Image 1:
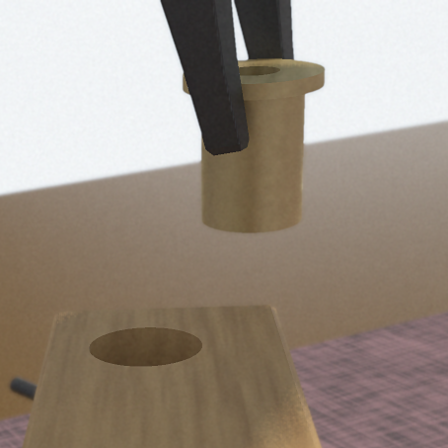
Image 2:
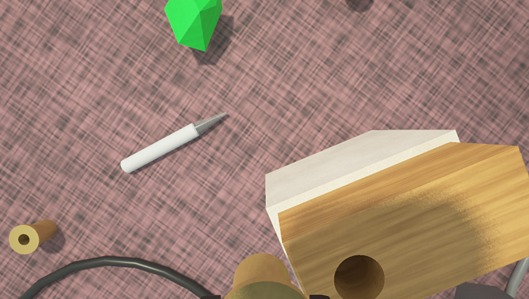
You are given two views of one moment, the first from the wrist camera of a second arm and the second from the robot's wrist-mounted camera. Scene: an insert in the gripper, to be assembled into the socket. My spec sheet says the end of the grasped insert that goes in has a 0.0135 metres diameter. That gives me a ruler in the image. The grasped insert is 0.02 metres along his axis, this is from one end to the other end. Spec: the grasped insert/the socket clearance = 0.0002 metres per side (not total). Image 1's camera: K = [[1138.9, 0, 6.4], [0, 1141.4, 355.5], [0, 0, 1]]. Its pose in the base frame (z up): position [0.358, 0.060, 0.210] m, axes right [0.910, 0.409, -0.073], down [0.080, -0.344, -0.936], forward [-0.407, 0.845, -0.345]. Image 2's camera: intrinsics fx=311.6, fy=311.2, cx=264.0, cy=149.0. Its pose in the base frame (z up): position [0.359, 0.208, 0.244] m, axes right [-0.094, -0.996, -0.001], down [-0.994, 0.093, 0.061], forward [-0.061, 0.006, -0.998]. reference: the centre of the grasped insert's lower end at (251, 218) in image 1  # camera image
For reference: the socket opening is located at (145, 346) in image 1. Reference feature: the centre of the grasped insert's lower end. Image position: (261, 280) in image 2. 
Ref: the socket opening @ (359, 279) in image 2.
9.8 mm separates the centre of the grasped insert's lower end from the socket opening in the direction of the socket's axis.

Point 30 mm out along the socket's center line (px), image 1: (137, 98)
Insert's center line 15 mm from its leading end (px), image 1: (252, 108)
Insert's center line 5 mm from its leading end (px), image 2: (262, 290)
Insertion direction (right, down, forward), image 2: [0.00, -0.06, 1.00]
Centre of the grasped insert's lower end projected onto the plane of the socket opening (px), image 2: (261, 263)
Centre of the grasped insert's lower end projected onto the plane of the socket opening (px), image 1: (250, 287)
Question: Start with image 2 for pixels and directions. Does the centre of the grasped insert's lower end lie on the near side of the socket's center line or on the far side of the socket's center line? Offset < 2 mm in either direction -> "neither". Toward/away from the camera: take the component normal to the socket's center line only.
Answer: Near side
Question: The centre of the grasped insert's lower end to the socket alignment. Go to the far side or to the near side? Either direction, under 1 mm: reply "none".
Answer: Far side
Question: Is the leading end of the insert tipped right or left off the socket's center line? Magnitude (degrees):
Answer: Left, 3°
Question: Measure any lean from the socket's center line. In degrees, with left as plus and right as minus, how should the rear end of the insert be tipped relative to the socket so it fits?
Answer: +3°
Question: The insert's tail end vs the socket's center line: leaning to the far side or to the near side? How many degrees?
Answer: Near side, 1°
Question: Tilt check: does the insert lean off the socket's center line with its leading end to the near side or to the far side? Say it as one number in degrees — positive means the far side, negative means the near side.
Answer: 1
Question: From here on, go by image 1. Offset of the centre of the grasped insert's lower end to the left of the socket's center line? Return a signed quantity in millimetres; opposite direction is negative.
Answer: -13.7
